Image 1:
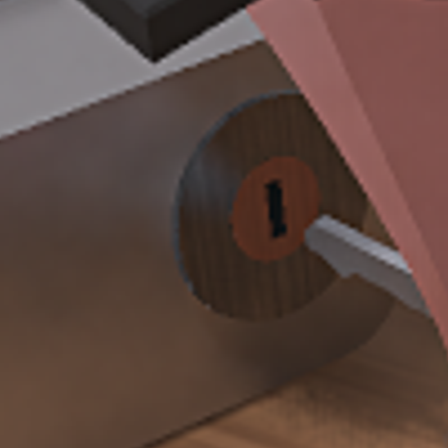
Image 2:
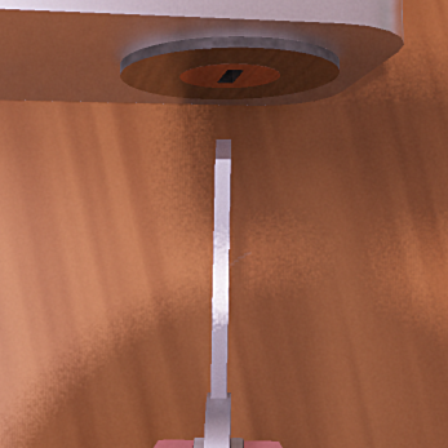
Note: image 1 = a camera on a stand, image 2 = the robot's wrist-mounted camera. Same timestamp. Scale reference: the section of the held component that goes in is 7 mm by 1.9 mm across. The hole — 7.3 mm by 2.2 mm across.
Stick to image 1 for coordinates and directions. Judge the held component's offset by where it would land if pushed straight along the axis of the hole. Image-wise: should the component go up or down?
Up
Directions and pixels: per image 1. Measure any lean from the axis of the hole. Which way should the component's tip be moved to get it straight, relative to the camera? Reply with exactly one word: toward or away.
toward
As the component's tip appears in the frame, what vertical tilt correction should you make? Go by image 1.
Tip tilted down
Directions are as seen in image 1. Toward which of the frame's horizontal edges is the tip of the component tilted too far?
Toward the top edge
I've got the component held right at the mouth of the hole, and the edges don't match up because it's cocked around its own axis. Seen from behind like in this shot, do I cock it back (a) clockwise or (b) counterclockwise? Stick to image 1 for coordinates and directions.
a
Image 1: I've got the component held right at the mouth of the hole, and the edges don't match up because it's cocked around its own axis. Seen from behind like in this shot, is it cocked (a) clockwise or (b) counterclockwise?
b
